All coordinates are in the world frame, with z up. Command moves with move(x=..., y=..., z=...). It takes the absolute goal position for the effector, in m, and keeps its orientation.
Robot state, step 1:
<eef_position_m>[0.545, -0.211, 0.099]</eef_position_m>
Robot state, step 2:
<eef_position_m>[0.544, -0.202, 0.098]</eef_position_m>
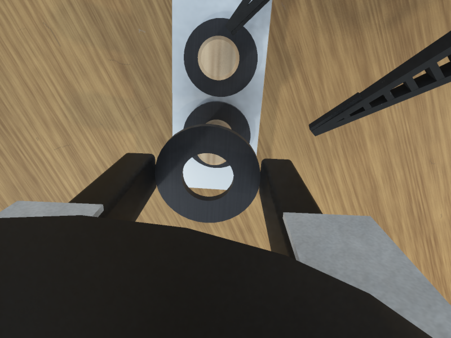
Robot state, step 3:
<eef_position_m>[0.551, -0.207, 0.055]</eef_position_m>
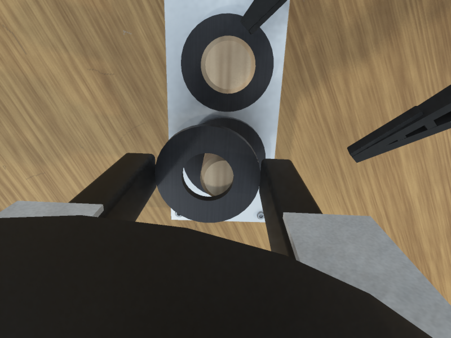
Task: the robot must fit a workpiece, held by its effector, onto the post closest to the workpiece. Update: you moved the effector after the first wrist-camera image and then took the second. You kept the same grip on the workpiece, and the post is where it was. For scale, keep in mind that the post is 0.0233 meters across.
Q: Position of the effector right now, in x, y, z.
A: [0.551, -0.207, 0.055]
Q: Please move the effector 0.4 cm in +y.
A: move(x=0.551, y=-0.203, z=0.055)
